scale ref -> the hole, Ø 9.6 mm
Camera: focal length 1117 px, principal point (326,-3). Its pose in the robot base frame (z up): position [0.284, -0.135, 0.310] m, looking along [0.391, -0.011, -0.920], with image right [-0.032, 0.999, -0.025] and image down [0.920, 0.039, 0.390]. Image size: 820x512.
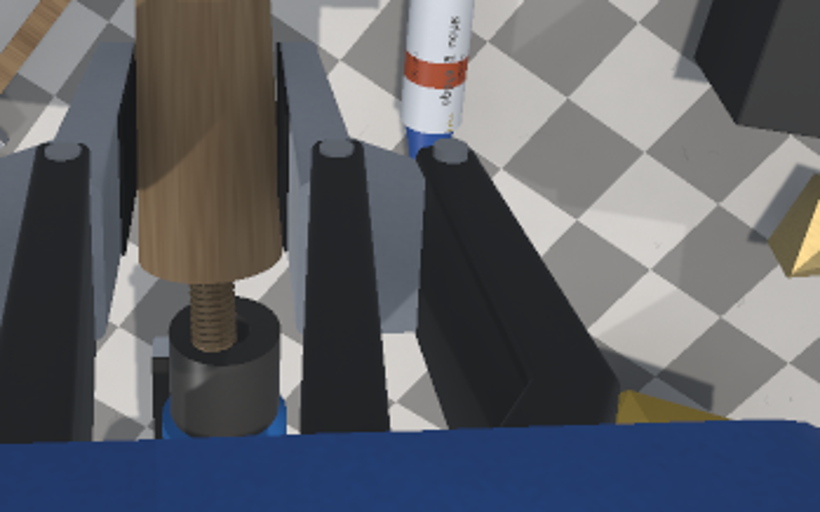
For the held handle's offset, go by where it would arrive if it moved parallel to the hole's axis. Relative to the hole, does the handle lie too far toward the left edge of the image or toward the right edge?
It lies too far toward the left edge.
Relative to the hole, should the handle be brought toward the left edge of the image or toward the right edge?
It should be brought toward the right edge.
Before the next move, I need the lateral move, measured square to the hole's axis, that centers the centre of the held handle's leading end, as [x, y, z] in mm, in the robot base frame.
[0.4, 1.0, -8.5]
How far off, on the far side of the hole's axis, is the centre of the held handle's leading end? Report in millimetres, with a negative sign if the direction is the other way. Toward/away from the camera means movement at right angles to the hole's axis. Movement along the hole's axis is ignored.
-8
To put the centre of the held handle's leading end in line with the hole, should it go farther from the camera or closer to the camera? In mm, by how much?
farther, 8 mm
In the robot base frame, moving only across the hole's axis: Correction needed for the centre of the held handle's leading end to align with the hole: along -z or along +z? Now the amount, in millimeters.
-z, 9 mm
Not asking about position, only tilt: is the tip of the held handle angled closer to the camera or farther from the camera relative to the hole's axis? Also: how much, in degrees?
closer, 11°
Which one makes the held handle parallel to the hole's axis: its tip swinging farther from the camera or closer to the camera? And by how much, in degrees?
farther, 11°
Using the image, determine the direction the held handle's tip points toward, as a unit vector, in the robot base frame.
[0.97, 0.05, 0.23]
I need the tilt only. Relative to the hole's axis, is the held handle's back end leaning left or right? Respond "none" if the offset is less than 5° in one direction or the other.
none
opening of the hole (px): (224,329)
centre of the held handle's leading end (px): (213,341)
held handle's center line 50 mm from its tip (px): (204,62)
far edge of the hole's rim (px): (224,313)
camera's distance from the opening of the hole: 21.4 cm
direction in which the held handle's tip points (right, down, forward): [0.01, 0.99, 0.17]
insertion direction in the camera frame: [-0.03, 0.94, 0.35]
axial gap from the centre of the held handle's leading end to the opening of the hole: 4 mm
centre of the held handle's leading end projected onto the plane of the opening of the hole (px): (214,359)
